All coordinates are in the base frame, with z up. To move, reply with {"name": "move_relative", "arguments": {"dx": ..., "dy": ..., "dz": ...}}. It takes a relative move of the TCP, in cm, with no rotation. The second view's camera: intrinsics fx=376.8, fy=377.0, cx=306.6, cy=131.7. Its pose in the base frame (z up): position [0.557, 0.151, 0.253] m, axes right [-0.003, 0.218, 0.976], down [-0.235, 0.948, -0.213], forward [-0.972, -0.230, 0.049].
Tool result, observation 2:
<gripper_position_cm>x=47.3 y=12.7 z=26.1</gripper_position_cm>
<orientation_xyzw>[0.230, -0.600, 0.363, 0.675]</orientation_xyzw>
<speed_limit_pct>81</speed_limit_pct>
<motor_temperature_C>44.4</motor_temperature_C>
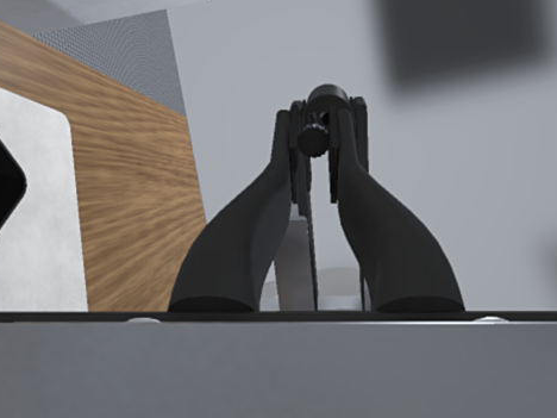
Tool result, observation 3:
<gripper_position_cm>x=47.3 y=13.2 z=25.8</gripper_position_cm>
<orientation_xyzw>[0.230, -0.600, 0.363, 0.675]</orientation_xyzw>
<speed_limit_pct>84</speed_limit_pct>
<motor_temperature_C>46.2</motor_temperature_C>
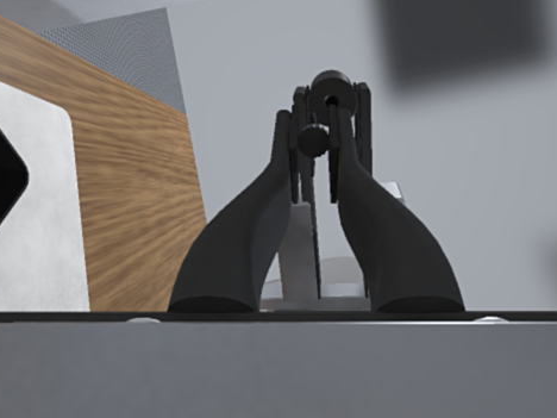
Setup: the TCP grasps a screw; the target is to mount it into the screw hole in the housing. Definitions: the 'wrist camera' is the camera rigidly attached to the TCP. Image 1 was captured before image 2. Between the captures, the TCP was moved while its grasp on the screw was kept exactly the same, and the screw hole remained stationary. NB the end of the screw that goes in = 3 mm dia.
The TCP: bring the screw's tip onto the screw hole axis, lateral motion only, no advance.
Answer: {"name": "move_relative", "arguments": {"dx": 0.1, "dy": -0.1, "dz": 0.6}}
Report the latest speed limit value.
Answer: 84%
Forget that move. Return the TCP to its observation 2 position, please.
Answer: {"name": "move_relative", "arguments": {"dx": 0.0, "dy": -0.5, "dz": 0.3}}
